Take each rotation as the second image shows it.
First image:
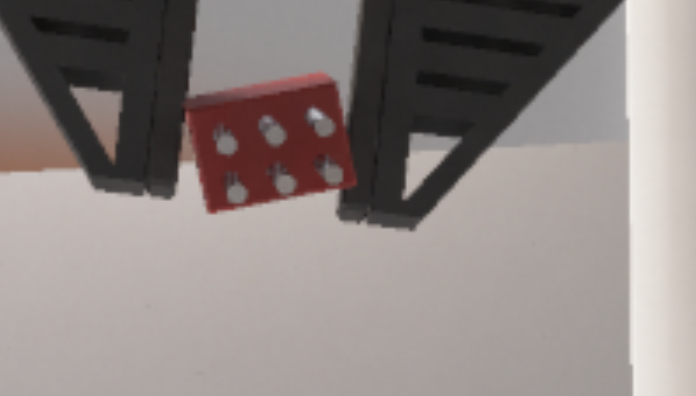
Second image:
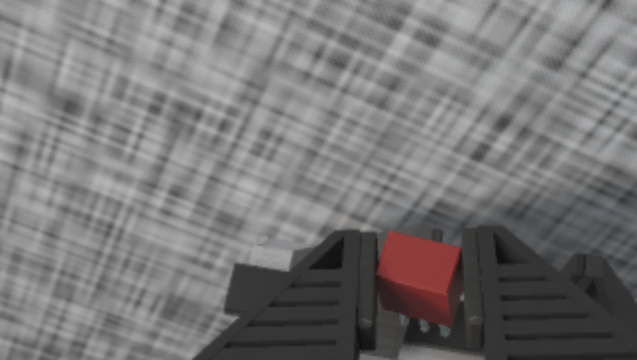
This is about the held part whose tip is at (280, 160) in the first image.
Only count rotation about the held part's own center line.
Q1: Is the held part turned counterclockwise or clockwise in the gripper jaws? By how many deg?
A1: 18° clockwise
